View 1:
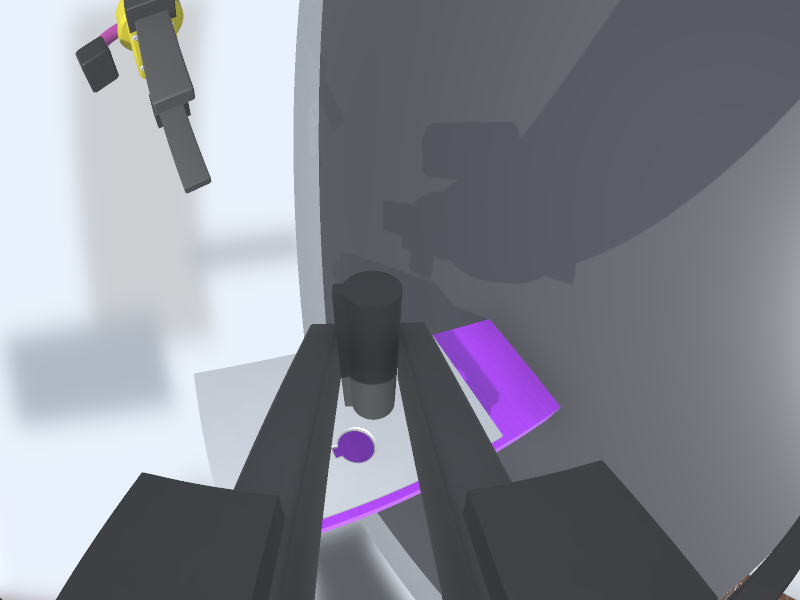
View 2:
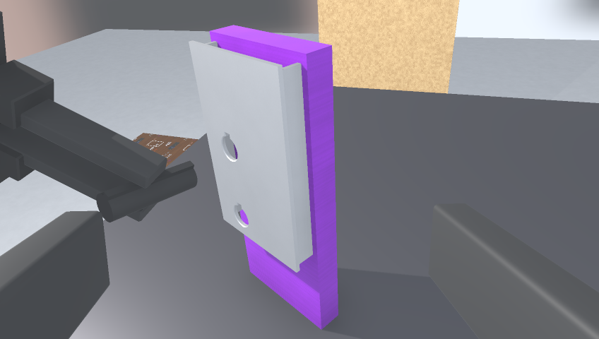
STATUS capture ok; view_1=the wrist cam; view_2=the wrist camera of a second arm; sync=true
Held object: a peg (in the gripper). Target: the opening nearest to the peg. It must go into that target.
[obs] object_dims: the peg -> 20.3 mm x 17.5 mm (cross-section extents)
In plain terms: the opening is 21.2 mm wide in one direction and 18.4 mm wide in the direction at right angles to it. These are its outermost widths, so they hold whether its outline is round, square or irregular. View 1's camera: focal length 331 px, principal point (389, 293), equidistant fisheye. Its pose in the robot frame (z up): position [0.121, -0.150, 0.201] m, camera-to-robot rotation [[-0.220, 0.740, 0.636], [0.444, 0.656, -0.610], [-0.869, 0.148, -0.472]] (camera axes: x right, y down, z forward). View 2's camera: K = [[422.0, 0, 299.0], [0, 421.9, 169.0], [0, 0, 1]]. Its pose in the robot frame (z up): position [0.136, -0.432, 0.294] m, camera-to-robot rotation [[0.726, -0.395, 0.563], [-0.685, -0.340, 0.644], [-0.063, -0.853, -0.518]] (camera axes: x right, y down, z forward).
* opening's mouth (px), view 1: (356, 444)
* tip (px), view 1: (373, 401)
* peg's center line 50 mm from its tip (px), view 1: (372, 309)
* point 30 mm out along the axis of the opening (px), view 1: (366, 418)
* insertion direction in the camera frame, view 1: [-0.22, 0.74, 0.64]
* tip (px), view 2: (188, 175)
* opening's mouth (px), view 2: (229, 148)
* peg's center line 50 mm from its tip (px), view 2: (118, 202)
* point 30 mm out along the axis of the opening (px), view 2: (192, 165)
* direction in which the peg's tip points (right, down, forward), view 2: [0.63, -0.31, 0.71]
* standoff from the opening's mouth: 35.8 mm
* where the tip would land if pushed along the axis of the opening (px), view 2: (233, 154)
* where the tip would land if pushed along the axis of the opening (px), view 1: (360, 436)

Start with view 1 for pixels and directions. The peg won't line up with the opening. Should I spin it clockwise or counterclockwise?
Spin it 24° counterclockwise.

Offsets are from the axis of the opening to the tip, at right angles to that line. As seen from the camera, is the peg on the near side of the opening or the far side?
far

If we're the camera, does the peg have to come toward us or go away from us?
toward us

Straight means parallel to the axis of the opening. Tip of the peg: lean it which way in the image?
Left

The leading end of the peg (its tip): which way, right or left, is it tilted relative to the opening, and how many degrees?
Right, 11°

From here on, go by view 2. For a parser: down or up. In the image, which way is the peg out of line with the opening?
down

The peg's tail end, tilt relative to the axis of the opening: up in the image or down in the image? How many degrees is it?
up, 3°

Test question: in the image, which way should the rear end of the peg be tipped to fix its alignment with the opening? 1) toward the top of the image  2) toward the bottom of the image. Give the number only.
2
